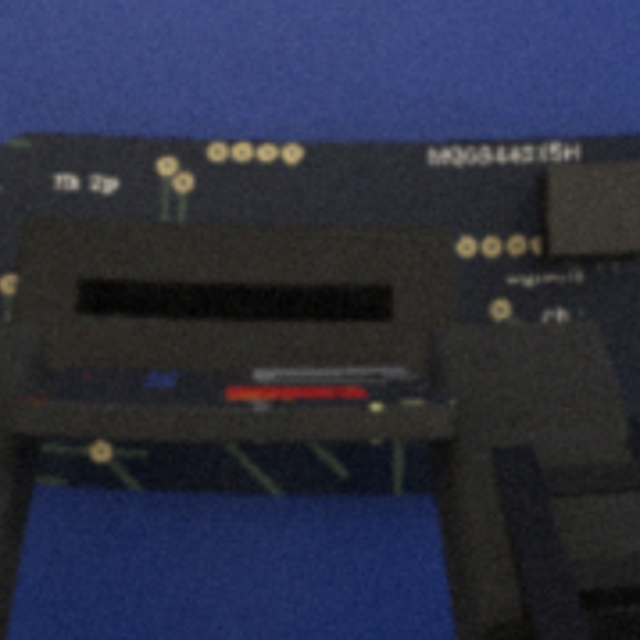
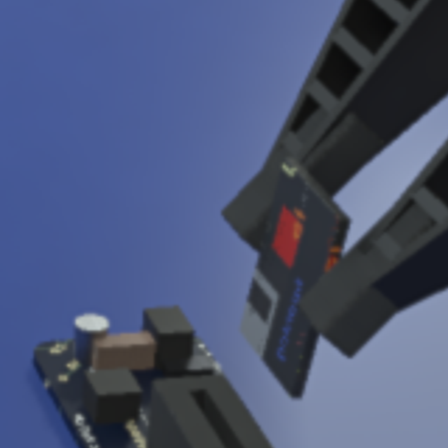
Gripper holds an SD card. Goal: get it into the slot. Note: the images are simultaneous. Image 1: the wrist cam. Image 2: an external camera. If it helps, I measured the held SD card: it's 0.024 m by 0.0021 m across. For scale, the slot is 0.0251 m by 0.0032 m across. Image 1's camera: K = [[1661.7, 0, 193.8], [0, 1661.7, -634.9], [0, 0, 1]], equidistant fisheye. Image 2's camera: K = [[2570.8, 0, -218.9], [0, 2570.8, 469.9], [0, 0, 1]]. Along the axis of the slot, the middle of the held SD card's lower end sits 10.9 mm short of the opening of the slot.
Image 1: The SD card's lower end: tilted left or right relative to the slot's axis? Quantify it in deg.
left, 1°
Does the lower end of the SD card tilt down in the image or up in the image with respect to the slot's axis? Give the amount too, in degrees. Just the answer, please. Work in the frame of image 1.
up, 8°
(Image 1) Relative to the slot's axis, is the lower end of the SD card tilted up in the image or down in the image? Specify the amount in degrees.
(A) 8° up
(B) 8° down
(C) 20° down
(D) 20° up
A
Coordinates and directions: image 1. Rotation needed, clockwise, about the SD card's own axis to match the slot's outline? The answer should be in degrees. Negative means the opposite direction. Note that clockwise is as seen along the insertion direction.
1
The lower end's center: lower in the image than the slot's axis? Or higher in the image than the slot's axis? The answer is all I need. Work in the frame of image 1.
lower
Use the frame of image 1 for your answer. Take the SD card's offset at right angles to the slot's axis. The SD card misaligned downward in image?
Yes
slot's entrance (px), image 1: [234, 302]
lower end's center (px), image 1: [235, 383]
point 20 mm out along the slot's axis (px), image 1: [230, 270]
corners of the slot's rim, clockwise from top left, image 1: [77, 276], [392, 284], [392, 322], [75, 314]
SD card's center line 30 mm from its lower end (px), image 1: [234, 422]
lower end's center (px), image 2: [269, 364]
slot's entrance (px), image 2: [220, 426]
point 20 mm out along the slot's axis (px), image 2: [233, 320]
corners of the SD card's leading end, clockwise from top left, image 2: [238, 331], [250, 331], [301, 399], [290, 398]
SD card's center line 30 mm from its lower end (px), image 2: [314, 198]
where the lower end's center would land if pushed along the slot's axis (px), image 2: [262, 421]
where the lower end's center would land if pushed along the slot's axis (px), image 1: [237, 391]
